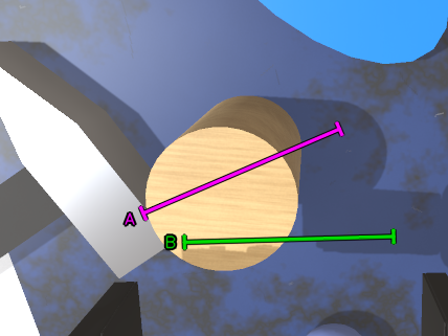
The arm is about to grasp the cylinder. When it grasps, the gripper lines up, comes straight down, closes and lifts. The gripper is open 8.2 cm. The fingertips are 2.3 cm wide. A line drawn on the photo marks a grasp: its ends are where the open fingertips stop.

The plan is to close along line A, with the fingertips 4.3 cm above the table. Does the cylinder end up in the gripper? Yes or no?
Yes
